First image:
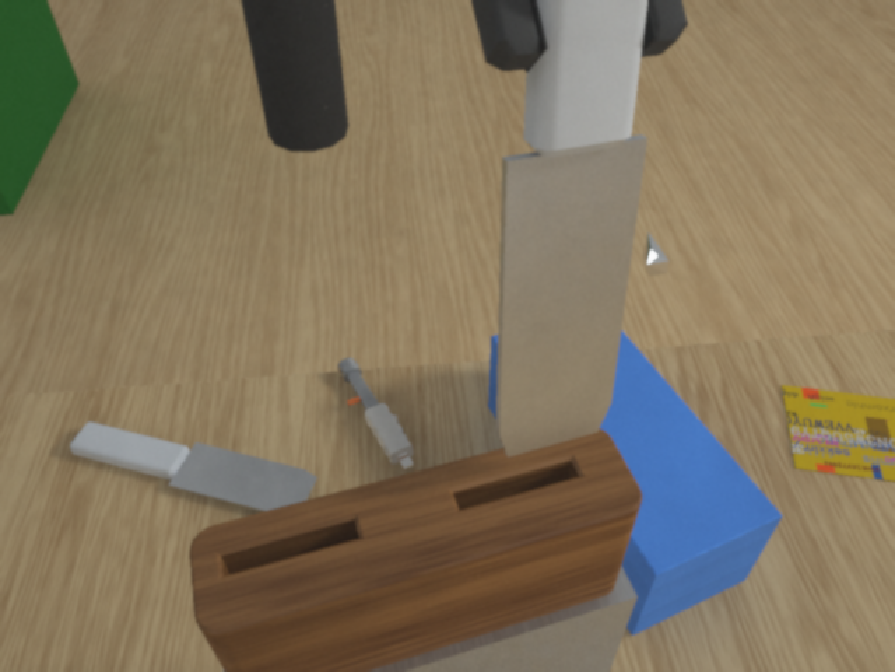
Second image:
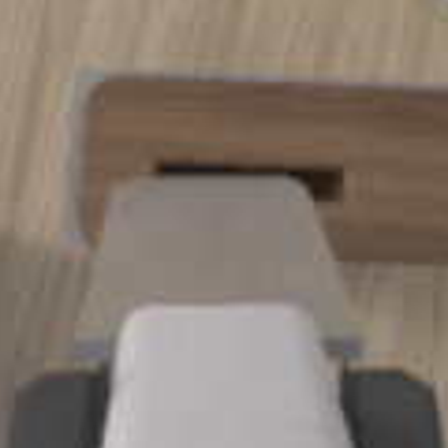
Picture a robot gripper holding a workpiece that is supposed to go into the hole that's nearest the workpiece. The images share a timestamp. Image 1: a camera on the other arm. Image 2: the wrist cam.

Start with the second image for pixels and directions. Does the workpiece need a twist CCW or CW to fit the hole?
It needs a 3° twist CW.

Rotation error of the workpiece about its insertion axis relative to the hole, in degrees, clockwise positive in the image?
-3

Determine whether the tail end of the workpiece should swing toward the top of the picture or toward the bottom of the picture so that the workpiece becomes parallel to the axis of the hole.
up

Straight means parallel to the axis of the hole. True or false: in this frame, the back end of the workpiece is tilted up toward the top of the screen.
False

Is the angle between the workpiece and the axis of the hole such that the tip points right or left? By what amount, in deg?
3° right

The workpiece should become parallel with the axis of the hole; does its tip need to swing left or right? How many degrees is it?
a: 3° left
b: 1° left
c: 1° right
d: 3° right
a

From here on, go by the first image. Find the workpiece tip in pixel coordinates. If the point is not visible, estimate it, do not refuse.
(552, 443)

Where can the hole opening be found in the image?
(516, 482)

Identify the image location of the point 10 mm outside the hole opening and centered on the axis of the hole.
(519, 457)

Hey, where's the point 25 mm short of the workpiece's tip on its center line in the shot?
(560, 350)

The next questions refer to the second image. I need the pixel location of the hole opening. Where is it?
(251, 182)

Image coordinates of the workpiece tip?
(208, 180)

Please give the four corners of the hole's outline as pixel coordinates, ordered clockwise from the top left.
(156, 161), (346, 169), (346, 204), (154, 196)

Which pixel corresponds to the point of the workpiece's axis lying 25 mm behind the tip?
(211, 227)

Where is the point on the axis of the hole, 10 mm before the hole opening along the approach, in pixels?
(258, 185)

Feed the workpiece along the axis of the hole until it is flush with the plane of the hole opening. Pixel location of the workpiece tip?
(202, 178)

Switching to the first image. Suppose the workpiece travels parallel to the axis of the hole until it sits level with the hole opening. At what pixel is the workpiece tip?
(547, 475)

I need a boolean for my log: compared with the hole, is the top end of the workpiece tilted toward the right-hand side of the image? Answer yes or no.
no
